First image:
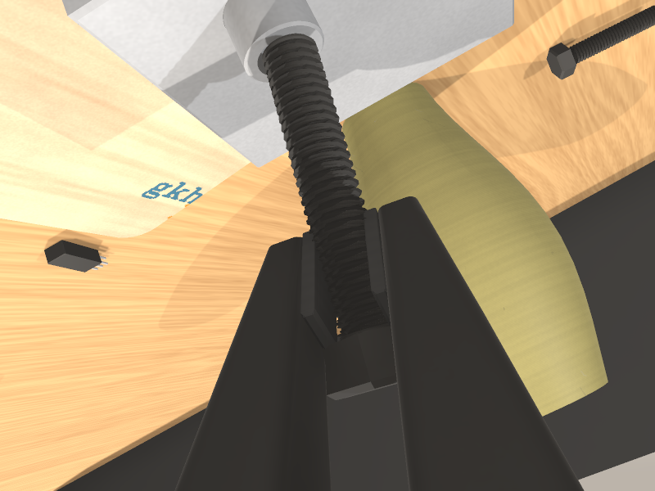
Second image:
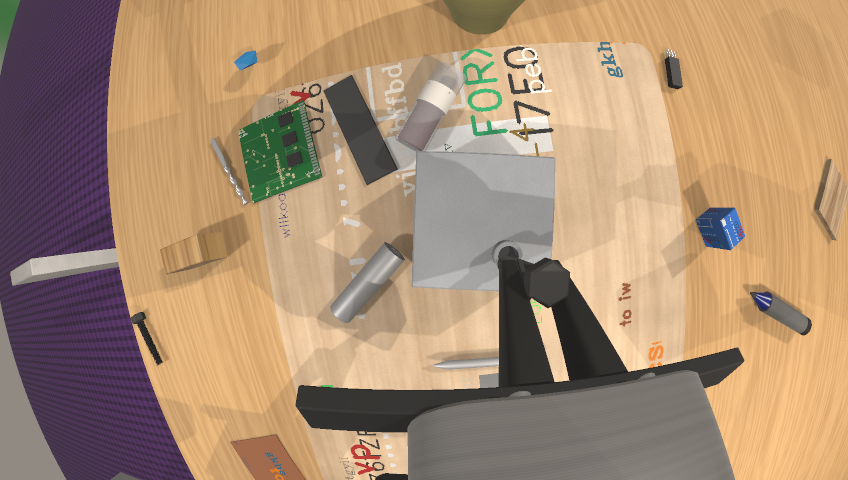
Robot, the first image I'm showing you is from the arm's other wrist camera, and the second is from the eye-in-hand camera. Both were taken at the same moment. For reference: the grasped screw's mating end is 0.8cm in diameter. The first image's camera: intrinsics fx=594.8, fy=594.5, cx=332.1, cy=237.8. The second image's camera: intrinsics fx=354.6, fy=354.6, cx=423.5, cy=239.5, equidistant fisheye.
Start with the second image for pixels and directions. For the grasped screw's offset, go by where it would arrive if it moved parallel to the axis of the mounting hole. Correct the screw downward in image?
No

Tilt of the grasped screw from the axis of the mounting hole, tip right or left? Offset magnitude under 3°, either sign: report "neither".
Left

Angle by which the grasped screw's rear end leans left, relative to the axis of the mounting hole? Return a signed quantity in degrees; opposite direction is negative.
-9

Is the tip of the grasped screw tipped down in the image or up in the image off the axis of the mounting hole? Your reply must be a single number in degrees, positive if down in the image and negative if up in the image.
1

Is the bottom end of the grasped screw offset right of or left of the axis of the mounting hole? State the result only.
Left

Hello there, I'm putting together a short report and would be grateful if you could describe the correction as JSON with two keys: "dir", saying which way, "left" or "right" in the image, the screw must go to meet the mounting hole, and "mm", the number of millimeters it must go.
{"dir": "right", "mm": 1}
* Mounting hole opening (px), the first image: [285, 55]
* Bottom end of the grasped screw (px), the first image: [289, 50]
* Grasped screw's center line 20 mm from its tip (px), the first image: [326, 181]
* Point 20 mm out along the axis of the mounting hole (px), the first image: [341, 170]
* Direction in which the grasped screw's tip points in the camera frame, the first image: [-0.26, -0.93, 0.27]
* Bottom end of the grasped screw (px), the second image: [506, 264]
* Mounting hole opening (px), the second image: [508, 256]
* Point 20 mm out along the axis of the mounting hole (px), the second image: [515, 262]
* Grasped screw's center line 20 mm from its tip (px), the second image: [521, 271]
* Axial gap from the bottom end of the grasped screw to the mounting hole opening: 2 mm
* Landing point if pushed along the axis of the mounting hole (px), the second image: [505, 263]
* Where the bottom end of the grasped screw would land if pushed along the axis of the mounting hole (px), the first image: [284, 40]
